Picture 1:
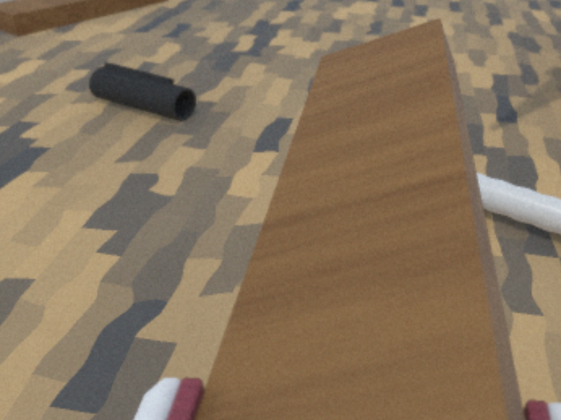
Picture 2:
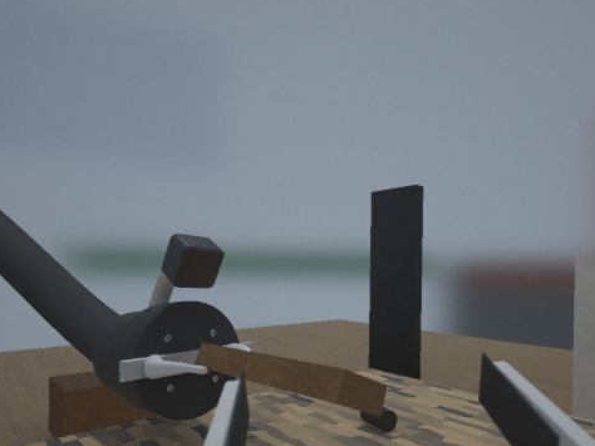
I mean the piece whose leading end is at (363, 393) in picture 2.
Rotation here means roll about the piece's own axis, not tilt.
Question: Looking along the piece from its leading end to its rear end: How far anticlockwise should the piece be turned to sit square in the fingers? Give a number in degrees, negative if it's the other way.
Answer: 23
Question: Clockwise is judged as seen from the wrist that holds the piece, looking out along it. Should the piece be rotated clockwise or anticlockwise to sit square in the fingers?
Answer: Clockwise
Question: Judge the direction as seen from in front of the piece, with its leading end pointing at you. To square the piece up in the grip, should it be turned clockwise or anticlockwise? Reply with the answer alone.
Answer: Anticlockwise
